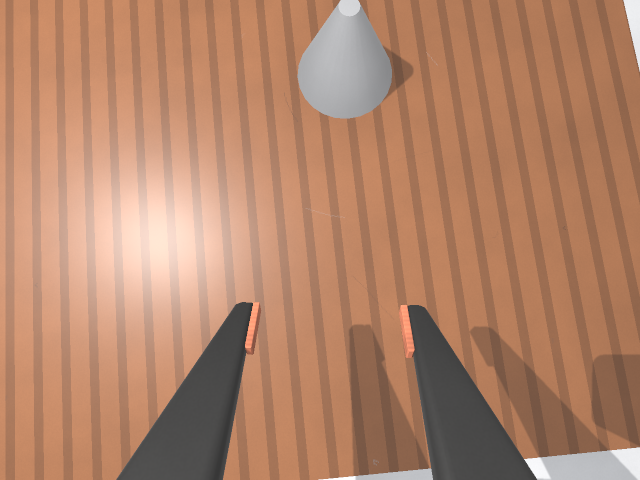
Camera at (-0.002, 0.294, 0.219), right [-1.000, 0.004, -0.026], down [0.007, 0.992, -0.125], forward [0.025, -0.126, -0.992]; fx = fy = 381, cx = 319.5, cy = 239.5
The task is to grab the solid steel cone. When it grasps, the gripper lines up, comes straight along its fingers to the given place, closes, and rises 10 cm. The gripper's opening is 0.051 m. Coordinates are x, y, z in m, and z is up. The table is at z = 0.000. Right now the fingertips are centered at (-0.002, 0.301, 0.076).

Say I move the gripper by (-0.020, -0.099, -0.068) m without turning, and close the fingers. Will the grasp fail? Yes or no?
Yes
